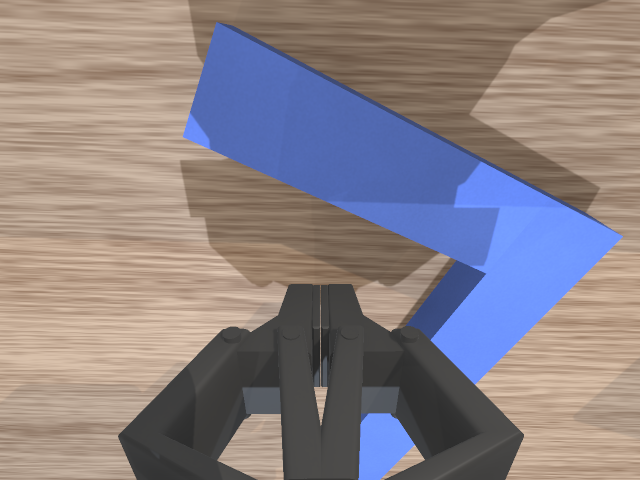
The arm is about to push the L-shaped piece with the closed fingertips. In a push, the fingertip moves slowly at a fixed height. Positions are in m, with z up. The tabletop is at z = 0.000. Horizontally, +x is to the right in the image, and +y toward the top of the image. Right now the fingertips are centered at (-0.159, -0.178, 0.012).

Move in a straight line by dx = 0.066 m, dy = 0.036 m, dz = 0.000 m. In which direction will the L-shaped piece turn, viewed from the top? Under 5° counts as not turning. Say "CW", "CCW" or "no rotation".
CW

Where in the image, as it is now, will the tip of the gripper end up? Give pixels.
(552, 216)

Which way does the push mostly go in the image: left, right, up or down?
right

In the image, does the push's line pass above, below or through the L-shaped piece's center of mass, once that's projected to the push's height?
Above it
